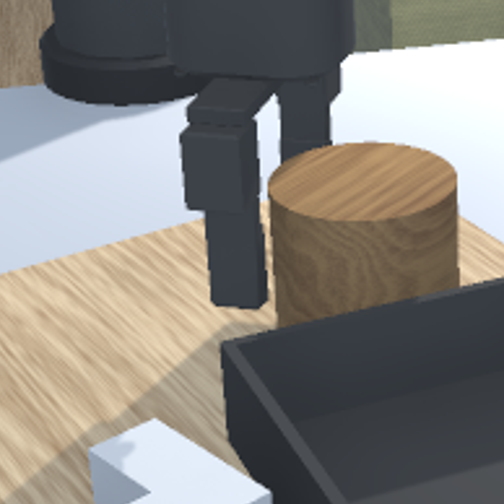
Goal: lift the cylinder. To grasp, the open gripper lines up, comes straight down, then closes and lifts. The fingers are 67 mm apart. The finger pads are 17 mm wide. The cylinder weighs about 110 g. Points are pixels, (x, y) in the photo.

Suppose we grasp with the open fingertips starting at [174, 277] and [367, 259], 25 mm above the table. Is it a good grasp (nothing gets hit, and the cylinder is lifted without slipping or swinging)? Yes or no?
No
